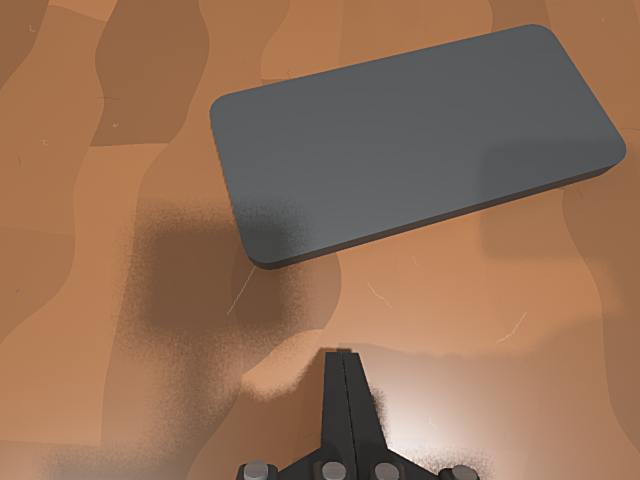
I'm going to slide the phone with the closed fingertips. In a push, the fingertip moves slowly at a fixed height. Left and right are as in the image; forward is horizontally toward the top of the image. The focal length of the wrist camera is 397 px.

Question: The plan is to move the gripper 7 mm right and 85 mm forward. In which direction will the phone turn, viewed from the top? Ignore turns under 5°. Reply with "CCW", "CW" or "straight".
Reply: CW
